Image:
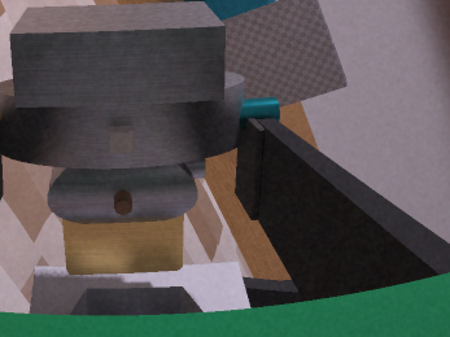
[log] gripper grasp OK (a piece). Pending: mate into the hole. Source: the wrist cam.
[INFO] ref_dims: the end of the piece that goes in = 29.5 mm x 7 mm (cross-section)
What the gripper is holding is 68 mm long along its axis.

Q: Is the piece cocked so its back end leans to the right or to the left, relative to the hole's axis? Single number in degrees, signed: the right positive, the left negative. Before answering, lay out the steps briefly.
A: Tip at [124, 265]
50 mm back along its center line: [118, 92]
If it were straight, that would be at [129, 106]
The difference has a component of 11.3 px to the left
At about 4.52 px/mm, that's 11.3 / 4.52 = 2.5 mm
Its back end leans asin(2.5 / 50) = 3° that way, so its tip points to the right
Final answer: -3
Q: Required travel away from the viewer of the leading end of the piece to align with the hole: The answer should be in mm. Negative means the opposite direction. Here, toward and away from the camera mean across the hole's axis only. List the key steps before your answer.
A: Tip at [124, 265], hole at [135, 302]
Gap along the axis ≈ 8.0 mm
Pushed straight in, it lands at [123, 285]
Its miss has a component of 17.1 px away from the viewer
Scale that way ≈ 2.71 px/mm
Offset = 17.1 / 2.71 = 6.3 mm
Final answer: -6.3
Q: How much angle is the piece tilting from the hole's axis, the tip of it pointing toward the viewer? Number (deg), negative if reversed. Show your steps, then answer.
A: If it were straight, the piece would be seen about 43° from end-on
It's seen about 52° from end-on
Its back end leans 52 - 43 = 9° away from the viewer, so its tip points toward the viewer
Final answer: 9
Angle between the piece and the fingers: 82°
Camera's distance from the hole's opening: 15.5 cm
